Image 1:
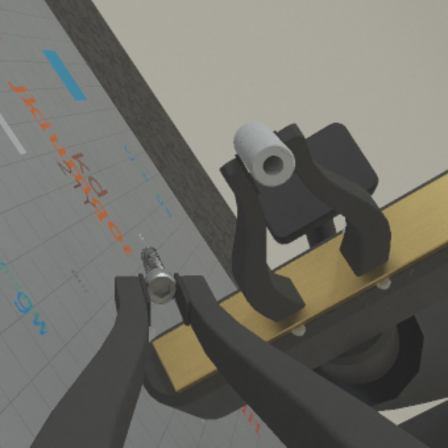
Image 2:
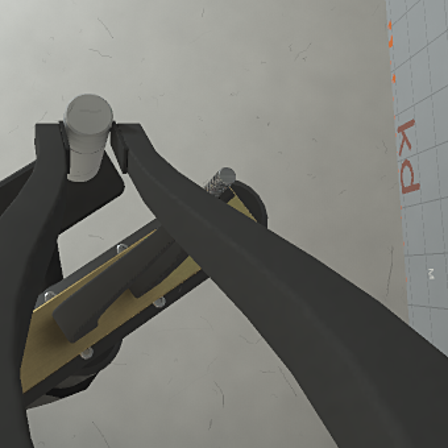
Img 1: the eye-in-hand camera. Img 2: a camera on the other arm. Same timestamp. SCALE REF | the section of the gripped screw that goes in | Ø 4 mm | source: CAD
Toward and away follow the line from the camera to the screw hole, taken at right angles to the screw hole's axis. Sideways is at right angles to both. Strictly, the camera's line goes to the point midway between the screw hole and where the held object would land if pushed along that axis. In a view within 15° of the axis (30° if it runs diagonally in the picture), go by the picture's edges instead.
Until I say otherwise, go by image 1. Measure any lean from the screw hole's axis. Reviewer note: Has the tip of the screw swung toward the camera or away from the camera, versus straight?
The tip has swung 4° away from the camera.
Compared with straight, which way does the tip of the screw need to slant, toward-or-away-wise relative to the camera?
Toward the camera
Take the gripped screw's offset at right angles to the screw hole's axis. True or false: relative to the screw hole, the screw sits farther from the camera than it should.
True
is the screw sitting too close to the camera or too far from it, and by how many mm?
too far from the camera, 7 mm
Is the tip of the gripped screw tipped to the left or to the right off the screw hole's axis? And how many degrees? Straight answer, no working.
4 deg left
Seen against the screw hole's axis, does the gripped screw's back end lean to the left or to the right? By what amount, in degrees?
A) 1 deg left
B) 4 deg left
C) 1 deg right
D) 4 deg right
D
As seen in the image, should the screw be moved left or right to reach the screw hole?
Right
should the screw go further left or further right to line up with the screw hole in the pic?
further right
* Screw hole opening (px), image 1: [273, 165]
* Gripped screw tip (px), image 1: [149, 254]
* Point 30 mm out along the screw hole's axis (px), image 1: [307, 207]
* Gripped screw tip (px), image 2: [227, 175]
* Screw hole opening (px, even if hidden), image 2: [78, 162]
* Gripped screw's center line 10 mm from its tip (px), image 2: [213, 189]
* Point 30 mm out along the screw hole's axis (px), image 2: [67, 208]
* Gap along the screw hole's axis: 1 mm
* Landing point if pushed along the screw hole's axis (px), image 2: [228, 173]
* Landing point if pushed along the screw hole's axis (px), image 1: [149, 253]
